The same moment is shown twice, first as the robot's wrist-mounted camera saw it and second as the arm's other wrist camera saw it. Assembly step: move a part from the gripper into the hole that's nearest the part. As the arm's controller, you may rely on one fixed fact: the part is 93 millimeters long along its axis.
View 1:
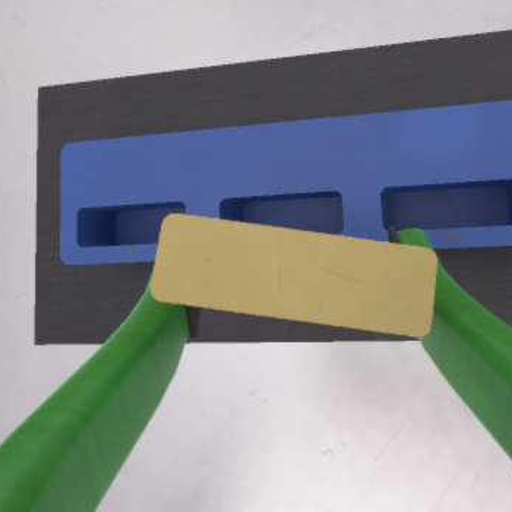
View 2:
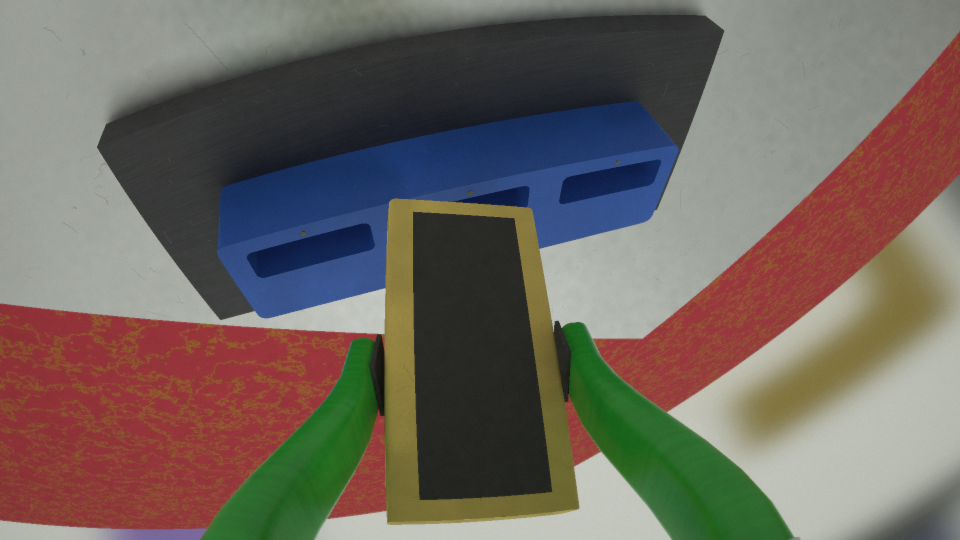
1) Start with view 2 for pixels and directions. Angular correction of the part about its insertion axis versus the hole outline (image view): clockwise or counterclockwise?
counterclockwise
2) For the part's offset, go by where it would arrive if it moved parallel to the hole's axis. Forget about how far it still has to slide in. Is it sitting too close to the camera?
Yes
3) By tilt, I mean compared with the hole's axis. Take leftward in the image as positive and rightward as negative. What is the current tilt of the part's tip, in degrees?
-14°
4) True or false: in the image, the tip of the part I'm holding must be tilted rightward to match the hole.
False
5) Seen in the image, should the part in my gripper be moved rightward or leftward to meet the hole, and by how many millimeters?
Rightward, 4 mm
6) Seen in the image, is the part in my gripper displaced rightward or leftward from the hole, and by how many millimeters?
Leftward, 4 mm
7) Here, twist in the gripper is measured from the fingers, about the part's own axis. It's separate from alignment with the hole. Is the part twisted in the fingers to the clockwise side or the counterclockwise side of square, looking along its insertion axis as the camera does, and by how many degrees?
the clockwise side, 12 degrees
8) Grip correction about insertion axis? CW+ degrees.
-12°
